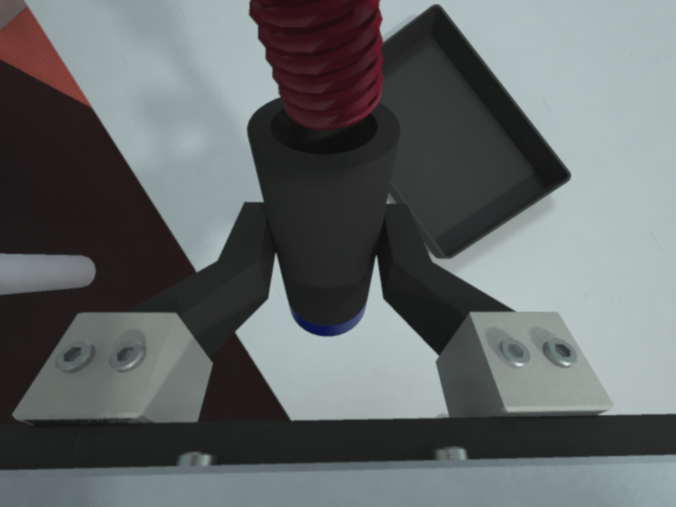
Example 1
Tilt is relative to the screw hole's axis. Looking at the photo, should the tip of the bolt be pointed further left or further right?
It should be pointed further left.
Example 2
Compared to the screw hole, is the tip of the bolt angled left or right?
Right.
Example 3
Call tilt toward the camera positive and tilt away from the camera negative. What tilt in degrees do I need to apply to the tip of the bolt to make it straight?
+14°
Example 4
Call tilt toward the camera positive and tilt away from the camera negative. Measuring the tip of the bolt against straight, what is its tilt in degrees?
-14°
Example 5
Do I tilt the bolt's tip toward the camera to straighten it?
Yes.
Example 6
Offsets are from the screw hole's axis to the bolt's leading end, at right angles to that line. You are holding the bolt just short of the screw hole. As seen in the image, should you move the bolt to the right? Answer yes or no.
No
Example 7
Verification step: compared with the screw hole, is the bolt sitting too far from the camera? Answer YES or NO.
YES
